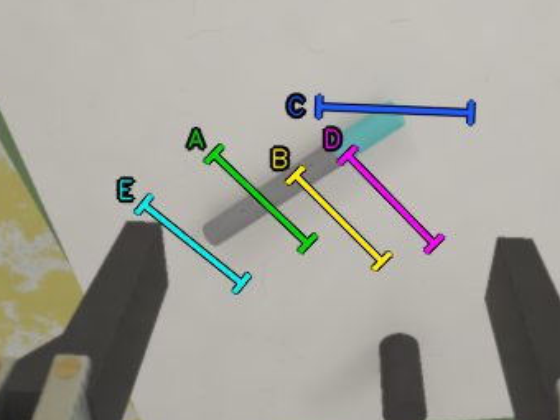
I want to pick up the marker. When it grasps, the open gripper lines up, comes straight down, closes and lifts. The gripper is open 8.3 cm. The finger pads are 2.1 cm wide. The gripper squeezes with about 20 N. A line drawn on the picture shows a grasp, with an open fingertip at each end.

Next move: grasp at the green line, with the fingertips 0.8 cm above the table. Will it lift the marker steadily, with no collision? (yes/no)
yes
